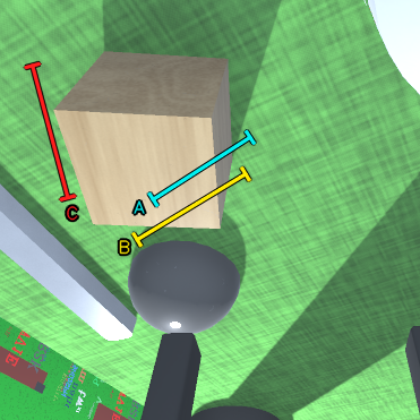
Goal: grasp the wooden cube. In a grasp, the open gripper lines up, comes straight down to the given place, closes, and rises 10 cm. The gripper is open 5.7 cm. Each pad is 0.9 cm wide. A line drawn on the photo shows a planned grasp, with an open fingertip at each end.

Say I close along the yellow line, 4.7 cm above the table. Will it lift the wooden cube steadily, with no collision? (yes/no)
no
